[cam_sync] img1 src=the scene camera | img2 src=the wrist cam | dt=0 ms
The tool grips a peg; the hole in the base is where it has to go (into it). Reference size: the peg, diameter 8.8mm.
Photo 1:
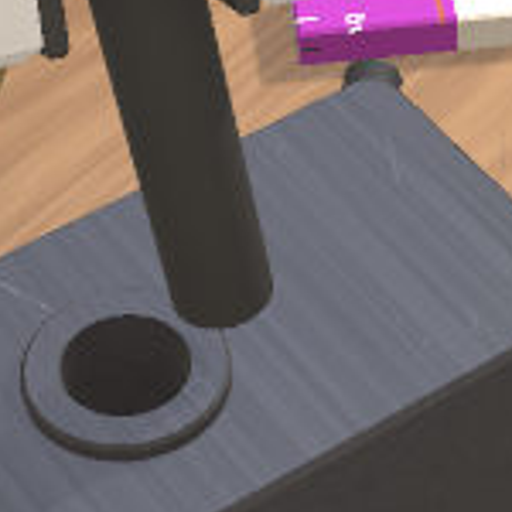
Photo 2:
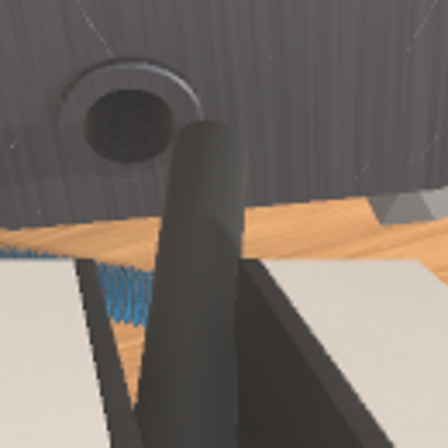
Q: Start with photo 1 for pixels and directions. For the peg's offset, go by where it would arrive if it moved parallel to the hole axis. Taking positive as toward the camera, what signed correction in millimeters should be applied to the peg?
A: +3.2 mm
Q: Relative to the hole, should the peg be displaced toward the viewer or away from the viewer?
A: Toward the viewer
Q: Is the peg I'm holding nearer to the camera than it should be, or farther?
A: It's farther than it should be.
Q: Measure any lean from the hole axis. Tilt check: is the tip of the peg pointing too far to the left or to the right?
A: right
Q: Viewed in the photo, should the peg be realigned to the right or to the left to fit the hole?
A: Left
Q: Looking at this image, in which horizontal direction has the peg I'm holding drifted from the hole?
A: To the right.
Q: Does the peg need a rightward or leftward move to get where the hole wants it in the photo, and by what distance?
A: Leftward, 8.6 mm
